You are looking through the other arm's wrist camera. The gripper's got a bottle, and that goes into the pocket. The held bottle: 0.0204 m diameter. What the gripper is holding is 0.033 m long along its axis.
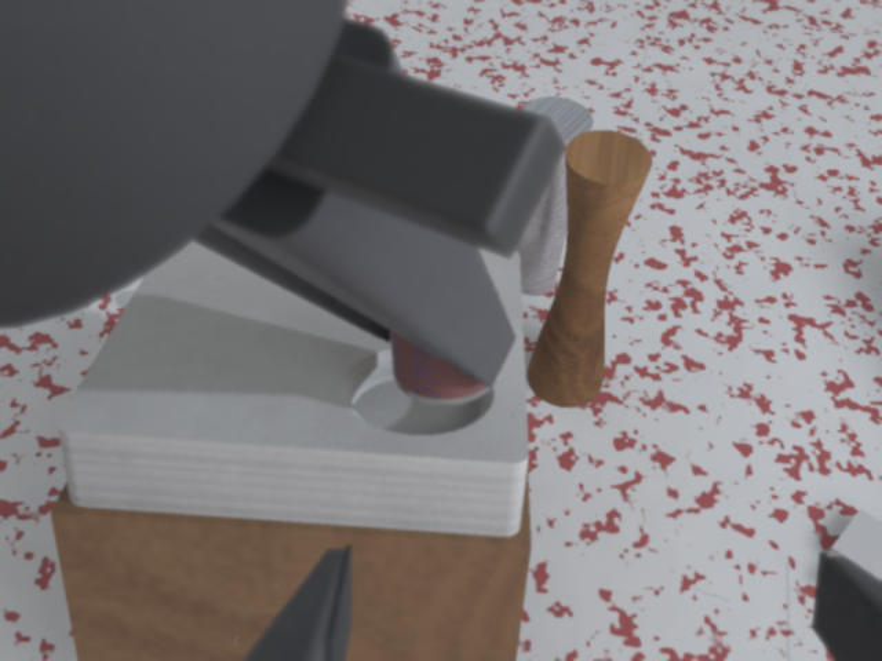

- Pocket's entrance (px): (417, 388)
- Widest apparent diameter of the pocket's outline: 133 px
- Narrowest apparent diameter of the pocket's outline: 76 px
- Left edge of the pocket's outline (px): (351, 384)
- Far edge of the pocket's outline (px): (420, 352)
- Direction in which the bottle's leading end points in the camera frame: [0.04, 0.83, 0.55]
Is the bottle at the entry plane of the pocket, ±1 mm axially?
No
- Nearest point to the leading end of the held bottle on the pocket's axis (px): (418, 367)
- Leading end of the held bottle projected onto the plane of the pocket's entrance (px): (445, 401)
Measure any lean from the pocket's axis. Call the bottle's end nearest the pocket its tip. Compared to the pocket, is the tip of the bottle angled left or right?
Right.
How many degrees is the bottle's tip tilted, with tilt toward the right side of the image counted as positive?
5°
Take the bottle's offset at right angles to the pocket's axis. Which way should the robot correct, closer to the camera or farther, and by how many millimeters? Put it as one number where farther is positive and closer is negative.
+3.6 mm
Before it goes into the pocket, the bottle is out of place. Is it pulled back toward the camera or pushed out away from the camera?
Pulled back
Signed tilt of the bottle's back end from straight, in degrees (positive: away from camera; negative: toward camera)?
-2°
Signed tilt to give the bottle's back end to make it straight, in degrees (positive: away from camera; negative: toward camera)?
+2°
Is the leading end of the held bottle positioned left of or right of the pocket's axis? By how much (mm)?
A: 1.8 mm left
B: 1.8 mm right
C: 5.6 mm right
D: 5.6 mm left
C
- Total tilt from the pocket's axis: 6 degrees
